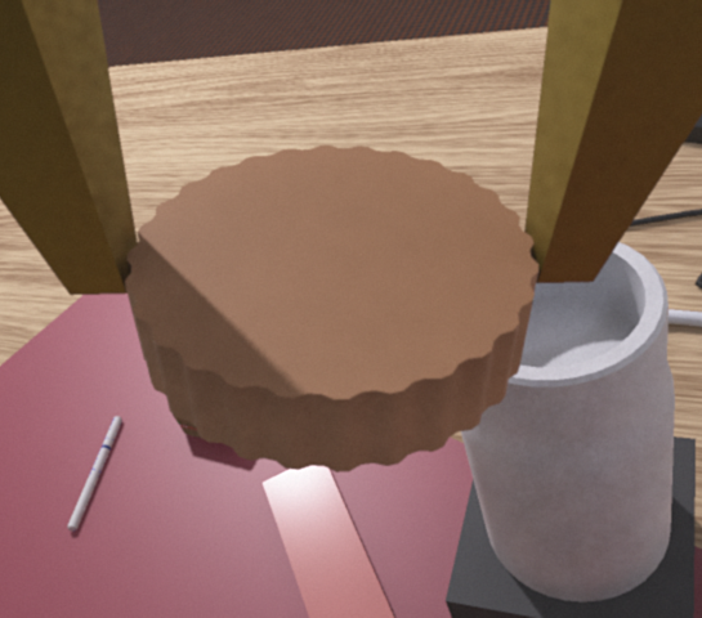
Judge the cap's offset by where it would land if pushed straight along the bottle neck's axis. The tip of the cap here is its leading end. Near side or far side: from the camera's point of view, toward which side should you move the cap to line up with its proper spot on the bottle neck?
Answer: Far side
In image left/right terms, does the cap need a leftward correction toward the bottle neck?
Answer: No
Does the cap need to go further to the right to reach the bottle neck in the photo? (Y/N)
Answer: Y
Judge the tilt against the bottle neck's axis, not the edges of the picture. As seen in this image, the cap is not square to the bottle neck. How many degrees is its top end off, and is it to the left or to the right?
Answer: 14.4 degrees, to the right
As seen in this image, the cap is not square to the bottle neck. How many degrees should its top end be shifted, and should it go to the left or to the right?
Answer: 14.4 degrees, to the left
